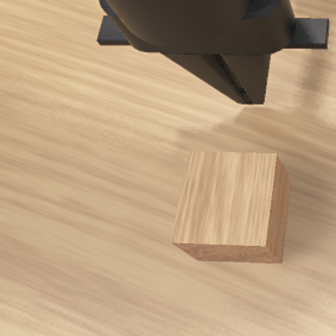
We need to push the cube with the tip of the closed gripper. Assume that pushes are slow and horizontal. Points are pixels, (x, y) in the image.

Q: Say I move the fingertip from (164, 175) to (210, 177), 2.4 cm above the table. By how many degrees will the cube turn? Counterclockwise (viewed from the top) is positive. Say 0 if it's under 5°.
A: -23
